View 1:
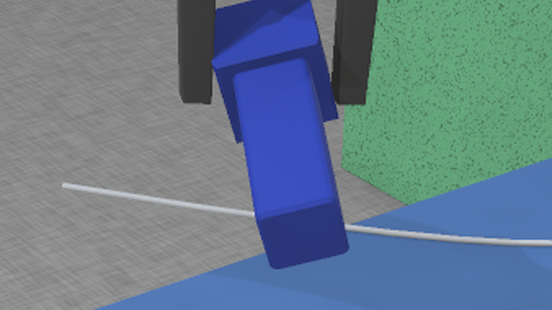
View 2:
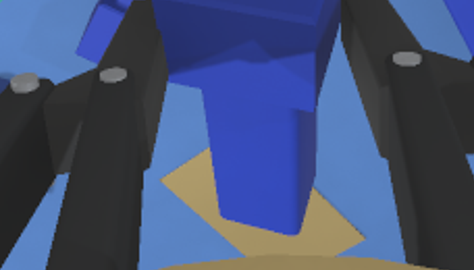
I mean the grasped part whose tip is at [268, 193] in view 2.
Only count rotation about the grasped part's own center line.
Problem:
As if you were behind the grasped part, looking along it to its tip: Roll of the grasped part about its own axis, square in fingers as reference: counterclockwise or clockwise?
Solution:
clockwise
